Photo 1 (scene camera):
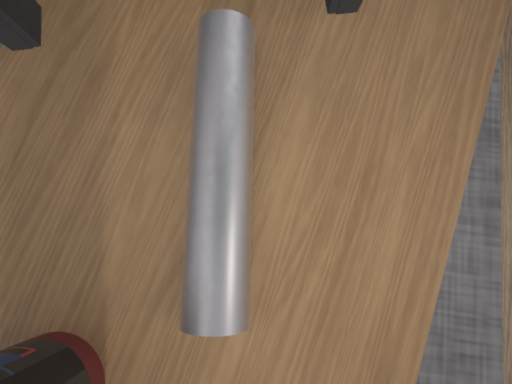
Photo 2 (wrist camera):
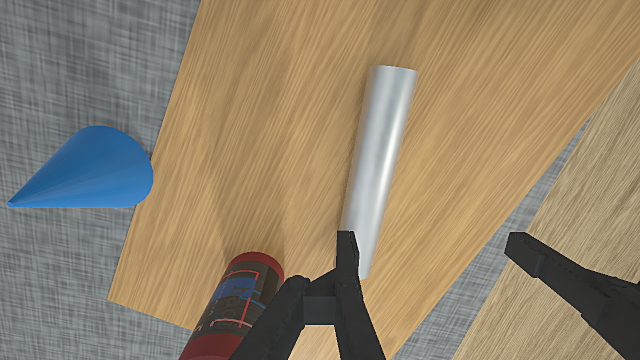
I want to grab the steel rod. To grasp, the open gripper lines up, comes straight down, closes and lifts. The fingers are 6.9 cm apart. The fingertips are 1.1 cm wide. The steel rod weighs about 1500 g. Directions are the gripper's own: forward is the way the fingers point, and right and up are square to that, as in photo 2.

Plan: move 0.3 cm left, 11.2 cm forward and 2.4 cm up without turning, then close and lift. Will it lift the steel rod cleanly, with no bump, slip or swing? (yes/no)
no

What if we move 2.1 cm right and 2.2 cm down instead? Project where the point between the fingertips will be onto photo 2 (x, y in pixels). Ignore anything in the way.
[467, 281]

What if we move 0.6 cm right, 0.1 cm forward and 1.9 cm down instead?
[435, 276]

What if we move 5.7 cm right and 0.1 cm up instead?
[556, 241]

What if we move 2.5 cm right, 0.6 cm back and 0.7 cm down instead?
[488, 263]
